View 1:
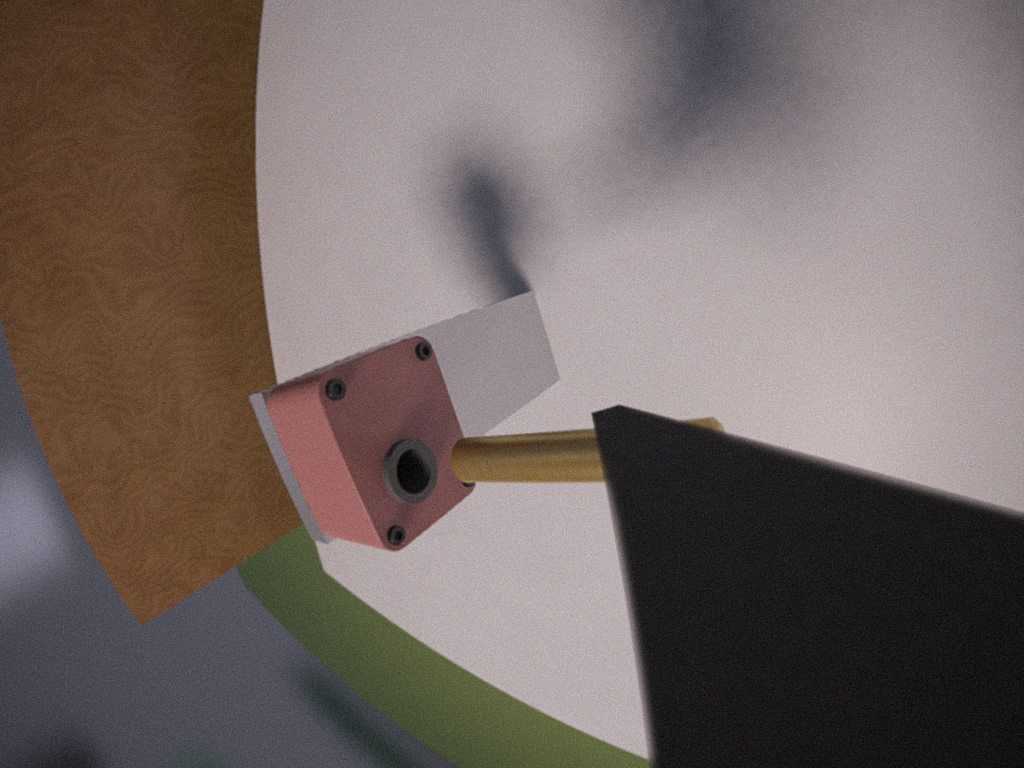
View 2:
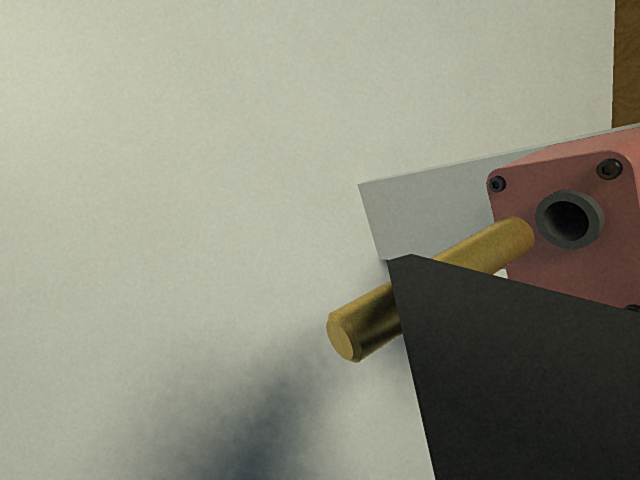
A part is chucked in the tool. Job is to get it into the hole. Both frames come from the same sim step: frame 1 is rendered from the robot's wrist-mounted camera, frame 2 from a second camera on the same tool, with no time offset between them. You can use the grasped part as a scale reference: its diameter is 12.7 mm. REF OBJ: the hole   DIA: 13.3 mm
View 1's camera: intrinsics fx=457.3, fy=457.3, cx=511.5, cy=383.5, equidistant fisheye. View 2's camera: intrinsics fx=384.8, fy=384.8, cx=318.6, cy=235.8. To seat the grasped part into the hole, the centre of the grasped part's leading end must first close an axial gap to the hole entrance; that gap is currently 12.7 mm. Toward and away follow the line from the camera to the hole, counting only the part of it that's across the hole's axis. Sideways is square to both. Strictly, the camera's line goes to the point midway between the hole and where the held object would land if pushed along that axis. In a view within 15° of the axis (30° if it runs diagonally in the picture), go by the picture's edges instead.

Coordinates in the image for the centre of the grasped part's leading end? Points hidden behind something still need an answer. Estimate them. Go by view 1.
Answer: [463, 459]

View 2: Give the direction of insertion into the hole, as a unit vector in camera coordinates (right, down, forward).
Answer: [0.82, -0.34, 0.46]

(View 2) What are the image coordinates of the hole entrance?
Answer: [565, 221]

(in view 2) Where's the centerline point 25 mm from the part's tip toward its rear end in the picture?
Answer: [467, 263]

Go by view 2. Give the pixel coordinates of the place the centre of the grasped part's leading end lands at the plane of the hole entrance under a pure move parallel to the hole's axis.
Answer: [539, 220]

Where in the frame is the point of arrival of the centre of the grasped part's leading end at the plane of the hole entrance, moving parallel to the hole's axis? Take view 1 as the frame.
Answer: [432, 460]

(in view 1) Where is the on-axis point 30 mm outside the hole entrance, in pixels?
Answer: [493, 471]

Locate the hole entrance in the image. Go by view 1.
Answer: [414, 471]

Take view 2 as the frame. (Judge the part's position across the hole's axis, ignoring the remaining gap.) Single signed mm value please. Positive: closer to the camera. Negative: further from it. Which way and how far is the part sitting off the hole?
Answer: -7

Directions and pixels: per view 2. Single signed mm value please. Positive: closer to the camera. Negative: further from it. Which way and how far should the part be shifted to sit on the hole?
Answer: 7

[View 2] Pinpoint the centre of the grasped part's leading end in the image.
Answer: [516, 233]

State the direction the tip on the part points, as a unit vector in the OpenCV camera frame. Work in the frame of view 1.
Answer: [-0.78, 0.12, 0.61]

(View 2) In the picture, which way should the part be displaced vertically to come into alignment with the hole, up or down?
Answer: Down

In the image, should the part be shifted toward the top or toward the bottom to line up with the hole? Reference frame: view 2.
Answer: Toward the bottom

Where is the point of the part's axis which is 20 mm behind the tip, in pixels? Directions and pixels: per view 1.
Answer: [519, 458]
